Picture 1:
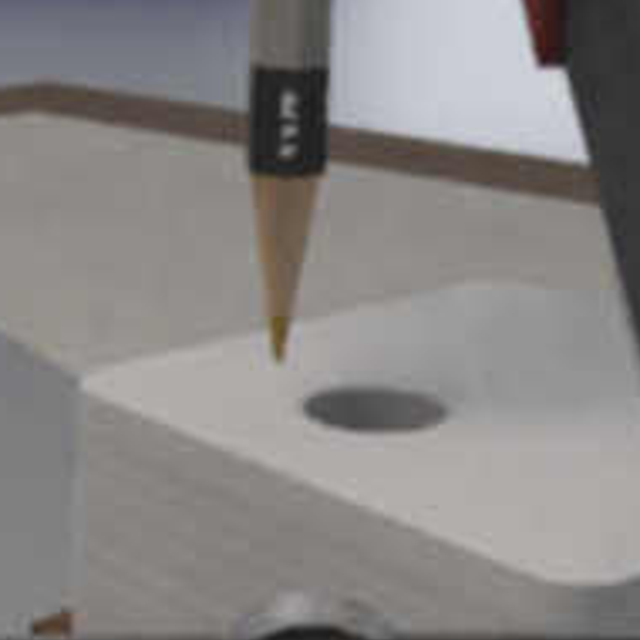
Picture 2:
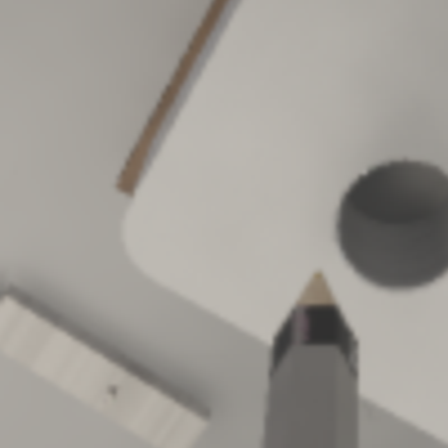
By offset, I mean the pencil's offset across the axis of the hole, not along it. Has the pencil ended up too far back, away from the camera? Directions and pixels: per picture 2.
Yes

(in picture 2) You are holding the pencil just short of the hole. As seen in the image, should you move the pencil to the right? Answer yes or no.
Yes
